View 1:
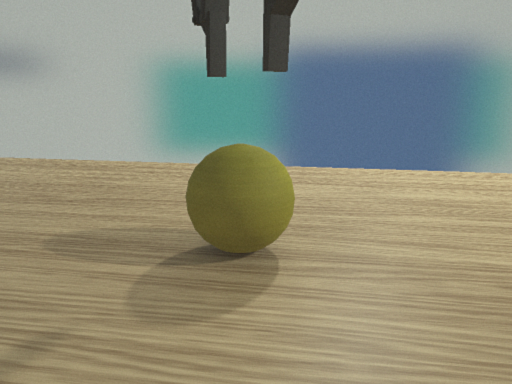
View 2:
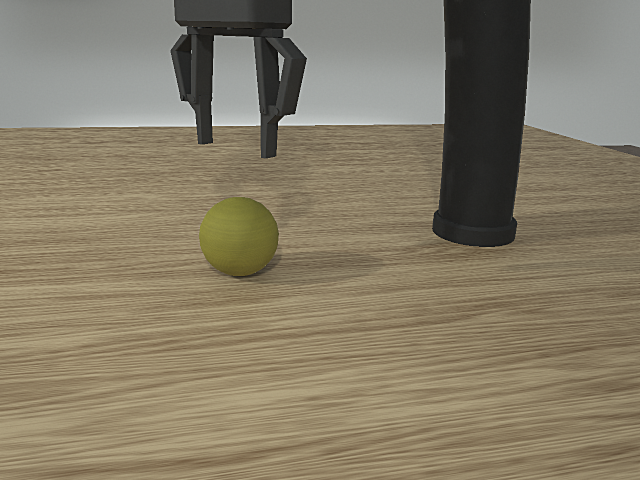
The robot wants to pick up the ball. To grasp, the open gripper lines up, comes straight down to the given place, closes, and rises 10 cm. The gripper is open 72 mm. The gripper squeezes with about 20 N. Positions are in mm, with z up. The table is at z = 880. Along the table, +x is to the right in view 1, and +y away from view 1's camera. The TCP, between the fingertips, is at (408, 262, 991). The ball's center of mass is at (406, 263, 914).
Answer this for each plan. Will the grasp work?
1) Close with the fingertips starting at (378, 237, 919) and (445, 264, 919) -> Yes
